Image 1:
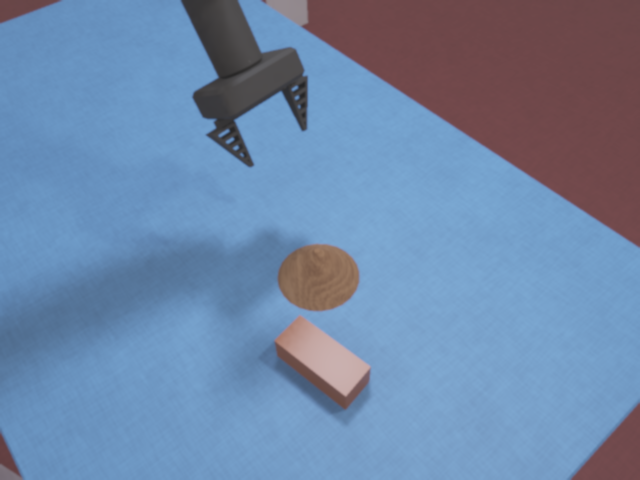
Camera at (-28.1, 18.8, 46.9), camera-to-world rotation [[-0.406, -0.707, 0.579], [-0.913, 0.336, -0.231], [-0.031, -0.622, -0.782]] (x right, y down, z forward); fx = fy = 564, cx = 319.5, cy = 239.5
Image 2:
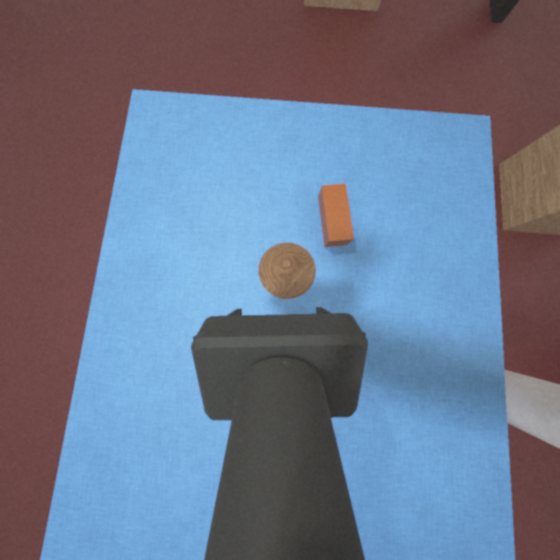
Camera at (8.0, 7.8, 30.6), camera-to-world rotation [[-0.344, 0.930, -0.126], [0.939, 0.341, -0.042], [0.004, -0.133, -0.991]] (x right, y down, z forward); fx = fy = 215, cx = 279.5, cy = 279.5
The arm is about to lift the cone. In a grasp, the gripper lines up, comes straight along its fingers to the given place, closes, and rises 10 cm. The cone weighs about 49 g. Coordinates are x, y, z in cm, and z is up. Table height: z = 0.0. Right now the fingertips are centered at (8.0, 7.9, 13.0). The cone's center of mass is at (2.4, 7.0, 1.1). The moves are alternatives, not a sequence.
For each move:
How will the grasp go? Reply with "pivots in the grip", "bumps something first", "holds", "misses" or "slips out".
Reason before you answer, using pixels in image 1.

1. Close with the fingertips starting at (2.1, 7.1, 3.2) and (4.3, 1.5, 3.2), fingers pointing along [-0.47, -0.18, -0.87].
Open fingertips: (317, 259) and (359, 224)
Their height above the table: 3.2 cm
Way in: a finger hits the cone at (314, 251).
Answer: bumps something first

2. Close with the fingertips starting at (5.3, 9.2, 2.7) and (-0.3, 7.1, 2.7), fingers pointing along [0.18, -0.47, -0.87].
Open fingertips: (285, 246) and (328, 281)
Their height above the table: 2.7 cm
Way in: clear.
The fingers overlap it by 0.6 cm from their tips.
They meet a corner or a slope.
That's too steep for friction to hold.
Answer: slips out
